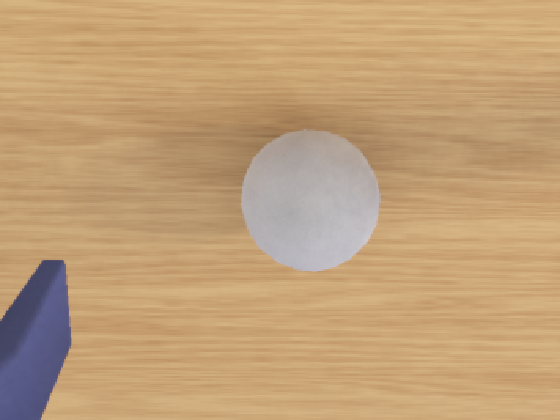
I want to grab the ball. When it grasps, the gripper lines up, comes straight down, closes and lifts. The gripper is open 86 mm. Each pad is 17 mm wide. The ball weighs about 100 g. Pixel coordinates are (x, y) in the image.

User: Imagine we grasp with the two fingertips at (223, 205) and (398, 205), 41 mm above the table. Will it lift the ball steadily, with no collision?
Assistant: Yes
